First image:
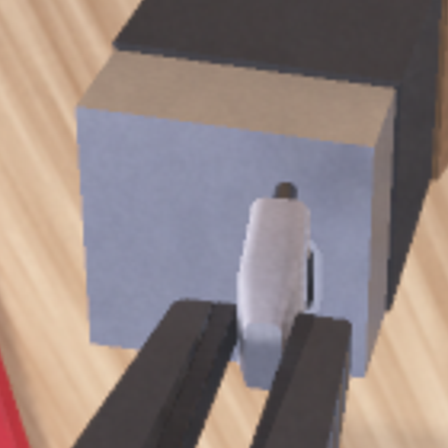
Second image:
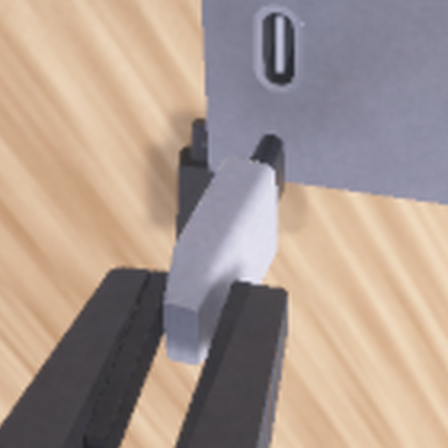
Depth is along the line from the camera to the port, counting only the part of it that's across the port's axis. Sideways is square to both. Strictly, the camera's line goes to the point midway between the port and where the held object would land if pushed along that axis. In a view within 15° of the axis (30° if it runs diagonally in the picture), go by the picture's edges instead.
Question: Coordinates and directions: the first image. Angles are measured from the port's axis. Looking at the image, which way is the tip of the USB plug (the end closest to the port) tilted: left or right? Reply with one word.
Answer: left
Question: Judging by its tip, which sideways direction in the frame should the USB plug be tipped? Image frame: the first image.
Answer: Right
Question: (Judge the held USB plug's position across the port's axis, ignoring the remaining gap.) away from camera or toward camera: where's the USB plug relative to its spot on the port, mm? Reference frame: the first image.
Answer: toward camera, 10.0 mm
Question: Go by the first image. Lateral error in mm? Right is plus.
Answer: -3.7 mm
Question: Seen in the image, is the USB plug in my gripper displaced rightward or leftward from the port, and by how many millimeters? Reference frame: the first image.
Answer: Leftward, 3.7 mm
